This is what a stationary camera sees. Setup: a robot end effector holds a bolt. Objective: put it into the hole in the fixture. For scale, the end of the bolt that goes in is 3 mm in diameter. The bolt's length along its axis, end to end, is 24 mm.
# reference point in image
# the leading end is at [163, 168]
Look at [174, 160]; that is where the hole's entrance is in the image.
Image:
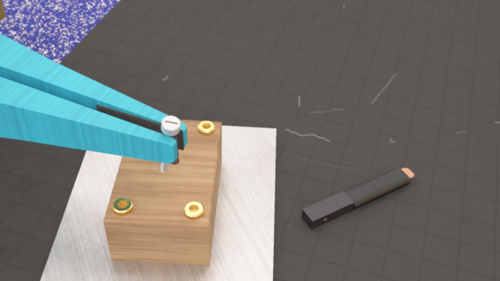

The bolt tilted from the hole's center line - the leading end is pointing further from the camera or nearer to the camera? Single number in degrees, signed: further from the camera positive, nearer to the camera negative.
10
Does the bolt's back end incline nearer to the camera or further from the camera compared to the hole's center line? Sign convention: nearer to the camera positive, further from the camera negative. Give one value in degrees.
10
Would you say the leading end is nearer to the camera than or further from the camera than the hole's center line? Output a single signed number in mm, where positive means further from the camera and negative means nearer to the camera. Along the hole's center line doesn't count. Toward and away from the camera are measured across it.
-15.6
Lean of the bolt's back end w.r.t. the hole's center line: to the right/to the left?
Right
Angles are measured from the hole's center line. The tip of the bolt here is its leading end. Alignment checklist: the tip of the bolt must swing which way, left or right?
right
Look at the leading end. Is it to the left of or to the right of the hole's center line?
Left
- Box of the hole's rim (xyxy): [169, 157, 179, 164]
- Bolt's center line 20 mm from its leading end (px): [170, 130]
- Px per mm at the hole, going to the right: 2.8
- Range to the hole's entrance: 21.8 cm
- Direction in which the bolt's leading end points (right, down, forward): [-0.21, 0.61, 0.76]
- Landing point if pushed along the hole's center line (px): [165, 193]
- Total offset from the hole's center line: 16.1 mm
